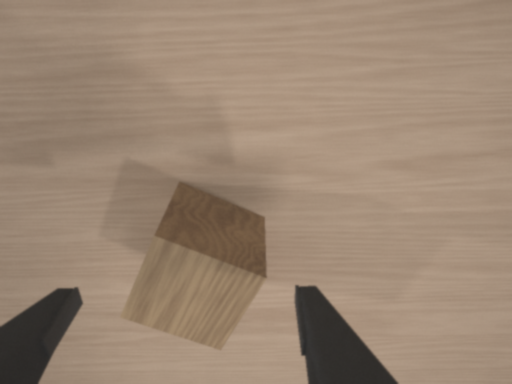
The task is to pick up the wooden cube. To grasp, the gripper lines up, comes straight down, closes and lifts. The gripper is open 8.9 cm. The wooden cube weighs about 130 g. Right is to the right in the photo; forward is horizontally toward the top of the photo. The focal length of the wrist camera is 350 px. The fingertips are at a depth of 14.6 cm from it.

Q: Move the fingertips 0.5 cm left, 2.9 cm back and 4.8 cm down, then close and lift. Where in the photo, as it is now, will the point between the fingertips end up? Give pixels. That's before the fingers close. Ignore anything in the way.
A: (198, 272)

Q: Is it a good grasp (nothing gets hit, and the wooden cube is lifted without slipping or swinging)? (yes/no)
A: yes

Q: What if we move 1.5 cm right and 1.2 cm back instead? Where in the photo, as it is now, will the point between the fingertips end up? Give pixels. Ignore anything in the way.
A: (224, 315)

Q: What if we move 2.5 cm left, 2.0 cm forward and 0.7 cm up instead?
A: (112, 266)
